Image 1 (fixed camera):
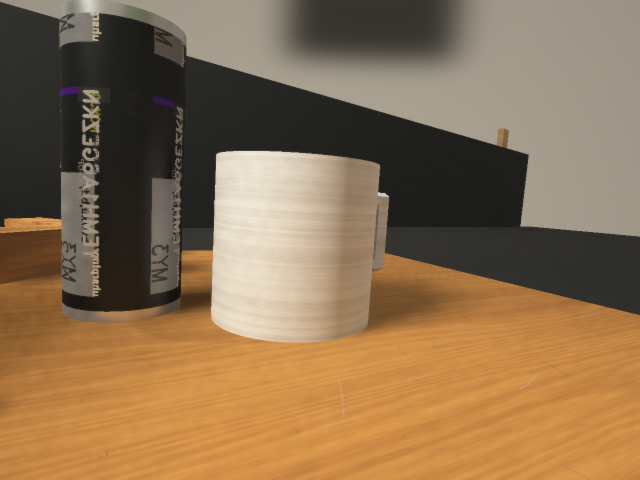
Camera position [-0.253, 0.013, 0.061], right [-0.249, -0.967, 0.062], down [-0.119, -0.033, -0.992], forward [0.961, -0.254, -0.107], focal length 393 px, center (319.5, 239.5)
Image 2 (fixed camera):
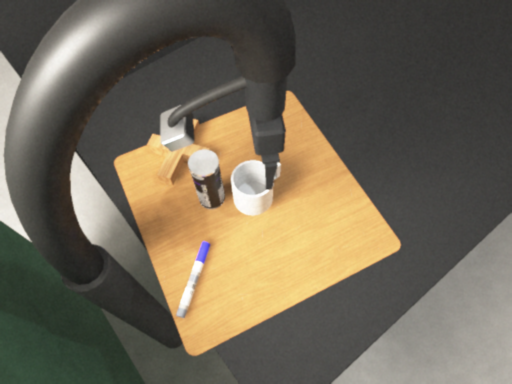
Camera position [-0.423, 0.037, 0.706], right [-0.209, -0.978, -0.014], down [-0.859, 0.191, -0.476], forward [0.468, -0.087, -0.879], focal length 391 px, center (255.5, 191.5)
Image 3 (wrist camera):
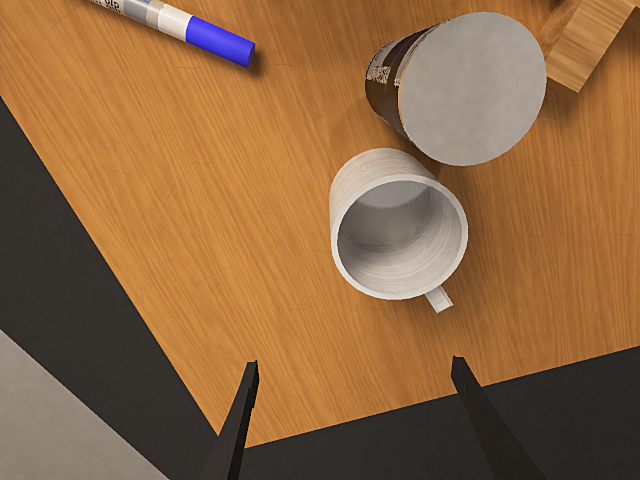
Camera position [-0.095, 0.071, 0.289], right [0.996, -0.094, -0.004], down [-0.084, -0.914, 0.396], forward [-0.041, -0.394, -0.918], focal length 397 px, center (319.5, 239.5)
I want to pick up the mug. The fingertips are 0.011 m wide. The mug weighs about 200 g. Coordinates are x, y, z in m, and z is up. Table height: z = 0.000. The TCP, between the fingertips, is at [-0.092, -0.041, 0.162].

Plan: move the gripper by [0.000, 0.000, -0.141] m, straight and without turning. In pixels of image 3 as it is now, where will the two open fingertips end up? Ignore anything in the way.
[286, 235] and [393, 232]

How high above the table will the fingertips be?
0.022 m

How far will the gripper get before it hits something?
All the way

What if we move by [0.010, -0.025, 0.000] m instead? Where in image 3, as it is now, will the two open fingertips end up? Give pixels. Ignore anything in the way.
[289, 414] and [472, 410]

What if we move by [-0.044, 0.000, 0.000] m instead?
[151, 377] and [342, 373]
